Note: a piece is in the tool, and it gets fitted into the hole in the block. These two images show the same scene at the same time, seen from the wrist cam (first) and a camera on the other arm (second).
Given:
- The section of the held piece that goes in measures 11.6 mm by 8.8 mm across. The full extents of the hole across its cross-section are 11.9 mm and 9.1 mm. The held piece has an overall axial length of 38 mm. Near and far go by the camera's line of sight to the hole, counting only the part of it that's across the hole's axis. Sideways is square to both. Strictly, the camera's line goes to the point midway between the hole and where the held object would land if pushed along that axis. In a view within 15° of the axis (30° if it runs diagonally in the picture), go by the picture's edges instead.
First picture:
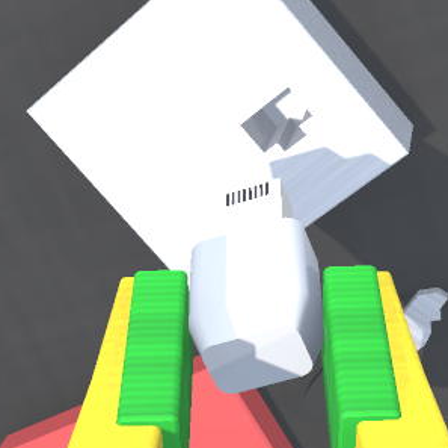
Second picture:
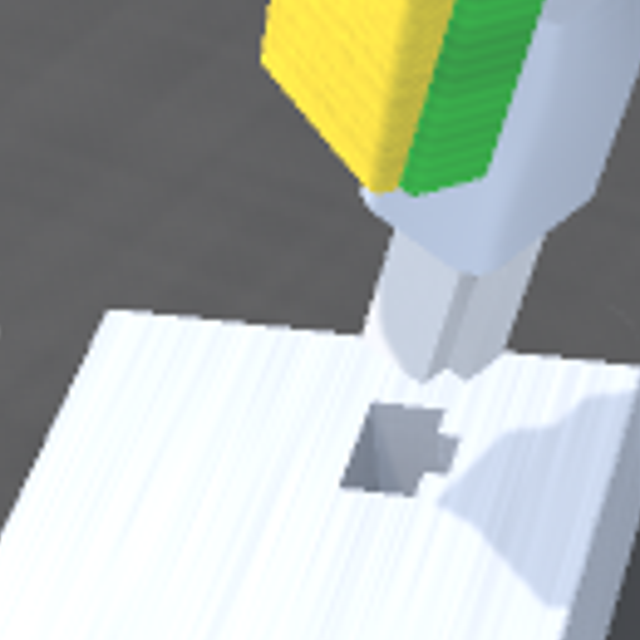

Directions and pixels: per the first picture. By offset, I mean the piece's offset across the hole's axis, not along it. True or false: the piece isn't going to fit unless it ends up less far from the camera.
True
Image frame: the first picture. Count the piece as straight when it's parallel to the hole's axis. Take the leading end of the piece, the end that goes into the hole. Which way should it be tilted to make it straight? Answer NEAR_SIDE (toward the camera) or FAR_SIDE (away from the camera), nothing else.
FAR_SIDE
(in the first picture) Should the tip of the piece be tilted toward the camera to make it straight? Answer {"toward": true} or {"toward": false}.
{"toward": false}
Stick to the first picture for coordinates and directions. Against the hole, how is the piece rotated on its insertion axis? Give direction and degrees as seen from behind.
Clockwise 23°
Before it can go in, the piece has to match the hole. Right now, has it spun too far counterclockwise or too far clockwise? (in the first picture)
clockwise
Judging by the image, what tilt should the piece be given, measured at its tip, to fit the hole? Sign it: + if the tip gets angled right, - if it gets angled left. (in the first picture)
16°
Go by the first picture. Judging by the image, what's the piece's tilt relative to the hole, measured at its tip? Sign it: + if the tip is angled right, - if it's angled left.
-16°
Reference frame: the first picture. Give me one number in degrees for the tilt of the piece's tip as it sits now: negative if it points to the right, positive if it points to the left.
+16°
